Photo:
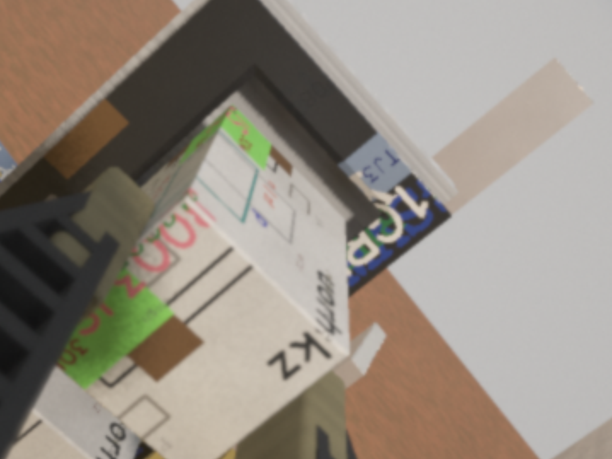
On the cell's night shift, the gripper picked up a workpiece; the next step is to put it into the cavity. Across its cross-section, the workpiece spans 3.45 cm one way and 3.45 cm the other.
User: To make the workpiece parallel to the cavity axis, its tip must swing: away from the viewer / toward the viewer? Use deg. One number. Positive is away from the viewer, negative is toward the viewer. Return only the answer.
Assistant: 0

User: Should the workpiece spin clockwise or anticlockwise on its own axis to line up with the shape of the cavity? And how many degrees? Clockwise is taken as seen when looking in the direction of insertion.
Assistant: 1 degree clockwise

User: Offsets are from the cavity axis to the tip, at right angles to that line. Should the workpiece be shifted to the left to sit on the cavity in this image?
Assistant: No

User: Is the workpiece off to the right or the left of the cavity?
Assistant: It's off to the left.
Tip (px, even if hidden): (231, 213)
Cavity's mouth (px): (249, 208)
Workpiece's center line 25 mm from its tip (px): (215, 264)
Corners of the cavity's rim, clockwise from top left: (114, 200), (254, 76), (384, 216), (245, 327)
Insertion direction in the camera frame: [0.00, -0.32, 0.95]
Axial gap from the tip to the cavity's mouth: 0.0061 m
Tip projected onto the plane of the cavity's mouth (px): (235, 203)
